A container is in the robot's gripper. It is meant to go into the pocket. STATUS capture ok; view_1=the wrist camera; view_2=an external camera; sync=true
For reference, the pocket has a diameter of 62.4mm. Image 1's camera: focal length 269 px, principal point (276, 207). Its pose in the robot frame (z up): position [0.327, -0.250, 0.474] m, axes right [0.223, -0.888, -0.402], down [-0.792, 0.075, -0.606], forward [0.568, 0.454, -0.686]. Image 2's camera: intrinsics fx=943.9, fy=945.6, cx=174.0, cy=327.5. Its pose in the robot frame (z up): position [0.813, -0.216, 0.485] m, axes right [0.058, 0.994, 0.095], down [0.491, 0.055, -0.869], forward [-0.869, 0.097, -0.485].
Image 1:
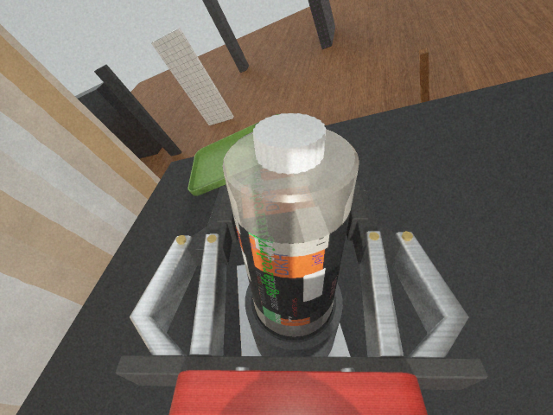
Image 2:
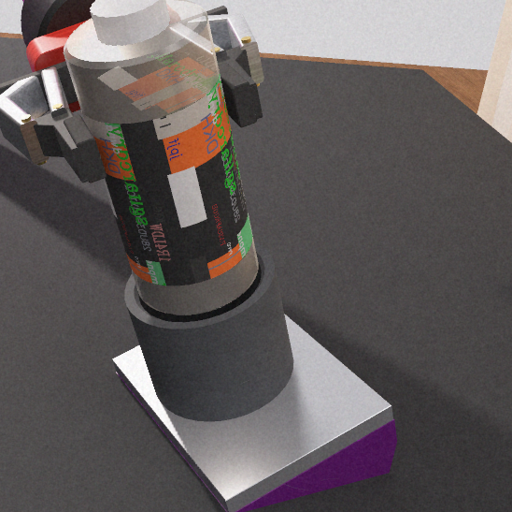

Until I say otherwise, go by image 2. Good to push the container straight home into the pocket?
Yes. It's lined up and straight, so guide it straight in.
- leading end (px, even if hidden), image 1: (293, 297)
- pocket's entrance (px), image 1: (293, 297)
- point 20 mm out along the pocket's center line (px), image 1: (292, 284)
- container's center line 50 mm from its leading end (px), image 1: (292, 259)
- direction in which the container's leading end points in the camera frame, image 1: [0.05, 0.72, 0.69]
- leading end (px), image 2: (198, 277)
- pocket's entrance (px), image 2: (198, 279)
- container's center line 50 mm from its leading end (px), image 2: (176, 192)
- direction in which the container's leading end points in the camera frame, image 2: [0.22, 0.74, 0.63]
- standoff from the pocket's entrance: 1.0 mm
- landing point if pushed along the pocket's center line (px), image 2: (198, 278)
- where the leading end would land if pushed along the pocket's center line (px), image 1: (293, 297)
